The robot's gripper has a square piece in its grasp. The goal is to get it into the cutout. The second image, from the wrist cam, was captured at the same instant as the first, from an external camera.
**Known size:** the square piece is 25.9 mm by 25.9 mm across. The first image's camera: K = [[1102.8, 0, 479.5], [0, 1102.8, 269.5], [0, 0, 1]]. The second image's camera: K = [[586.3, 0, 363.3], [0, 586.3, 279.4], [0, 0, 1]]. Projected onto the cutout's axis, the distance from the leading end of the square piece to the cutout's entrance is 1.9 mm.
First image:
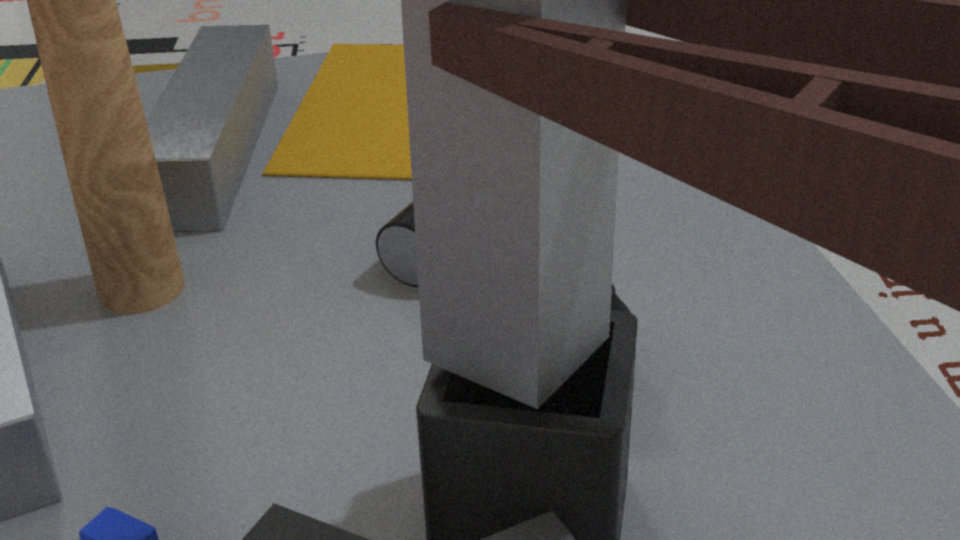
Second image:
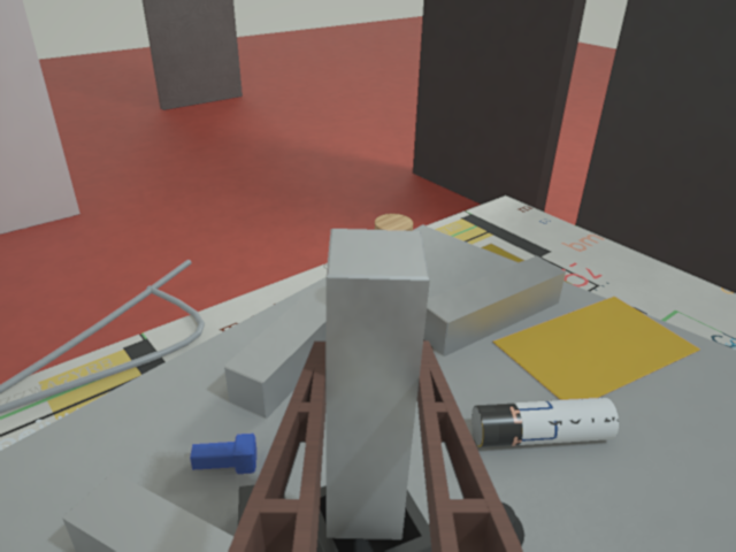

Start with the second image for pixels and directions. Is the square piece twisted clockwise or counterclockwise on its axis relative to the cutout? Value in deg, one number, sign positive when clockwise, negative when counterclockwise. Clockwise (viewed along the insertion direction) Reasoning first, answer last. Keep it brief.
Across its leading end, its midline runs from [329, 506] to [397, 507]
Matched to the cutout, that would run from [332, 518] to [394, 496]
So it's rolled about 24° clockwise
Answer: +24
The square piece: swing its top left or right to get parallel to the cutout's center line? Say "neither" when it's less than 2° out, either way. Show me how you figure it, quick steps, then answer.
Leading end at [363, 507]
50 mm back along its center line: [369, 406]
If it were straight, that would be at [366, 407]
The difference has a component of 2.6 px right
At about 3.14 px/mm, that's 2.6 / 3.14 = 0.8 mm
Its top leans asin(0.8 / 50) = 1° that way, so its leading end points left
Answer: neither
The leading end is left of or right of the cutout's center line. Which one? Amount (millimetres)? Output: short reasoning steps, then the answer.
Leading end at [363, 507], cutout at [367, 517]
Gap along the axis ≈ 1.9 mm
Pushed straight in, it lands at [363, 510]
Its miss has a component of 3.5 px left
Scale that way ≈ 2.75 px/mm
Offset = 3.5 / 2.75 = 1.3 mm
Answer: Left, 1.3 mm
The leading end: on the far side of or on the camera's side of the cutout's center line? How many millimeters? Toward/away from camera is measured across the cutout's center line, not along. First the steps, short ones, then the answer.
The second image: leading end at [363, 507], cutout at [367, 517]
The first image: leading end at [517, 350], cutout at [532, 359]
Let g be the gap along the axis, d the offset away from the second image's camera, and s the offset to the right in the second image
s ≈ -1.3 mm
In the second image it looks 3.3 mm out along the axis: 0.58 g + 0.81 d = 3.3
In the first image it looks -2.9 mm across the axis (right is positive): -0.83 d + 0.56 s = -2.9
Solving: g = 2.0 mm, d = 2.6 mm
Answer: Far side, 2.6 mm
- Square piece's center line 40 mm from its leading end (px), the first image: [516, 167]
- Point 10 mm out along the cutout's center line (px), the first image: [532, 318]
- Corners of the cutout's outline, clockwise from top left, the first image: [472, 309], [614, 322], [599, 418], [441, 401]
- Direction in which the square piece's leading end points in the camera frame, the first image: [0.02, 0.84, 0.55]
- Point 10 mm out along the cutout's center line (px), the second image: [367, 499]
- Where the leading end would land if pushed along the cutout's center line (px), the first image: [517, 358]
